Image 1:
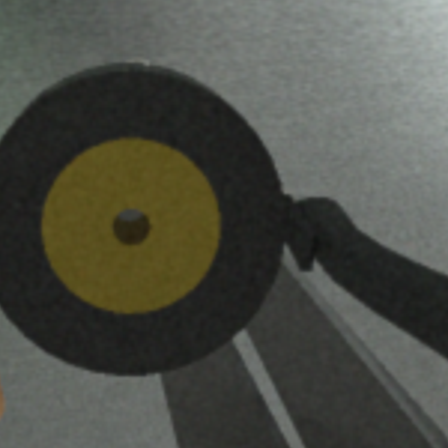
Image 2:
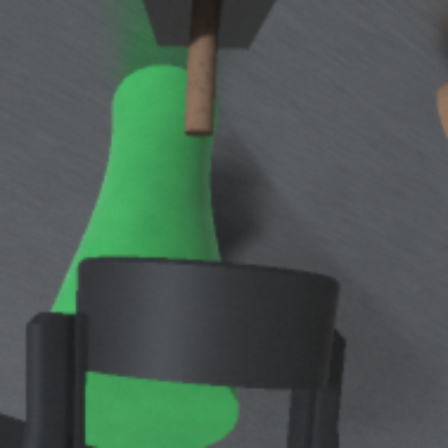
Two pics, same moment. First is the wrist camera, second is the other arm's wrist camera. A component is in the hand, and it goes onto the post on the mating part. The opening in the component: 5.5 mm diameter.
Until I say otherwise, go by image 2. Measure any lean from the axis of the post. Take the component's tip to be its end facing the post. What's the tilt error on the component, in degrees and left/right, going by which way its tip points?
2° right

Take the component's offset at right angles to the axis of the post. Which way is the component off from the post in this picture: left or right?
right

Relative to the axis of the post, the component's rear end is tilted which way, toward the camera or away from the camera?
away

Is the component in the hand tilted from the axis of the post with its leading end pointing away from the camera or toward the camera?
toward

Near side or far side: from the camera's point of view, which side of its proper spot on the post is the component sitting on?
Near side
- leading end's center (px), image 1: (129, 203)
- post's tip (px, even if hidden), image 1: (137, 155)
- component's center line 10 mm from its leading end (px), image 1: (130, 216)
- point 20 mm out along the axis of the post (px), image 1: (137, 179)
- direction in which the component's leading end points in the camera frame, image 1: [-0.04, -0.18, 0.98]
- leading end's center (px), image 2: (208, 271)
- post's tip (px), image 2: (198, 133)
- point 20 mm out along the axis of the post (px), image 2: (192, 259)
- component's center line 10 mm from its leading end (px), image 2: (202, 331)
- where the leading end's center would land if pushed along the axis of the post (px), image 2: (216, 129)
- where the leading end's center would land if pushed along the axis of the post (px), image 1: (130, 174)
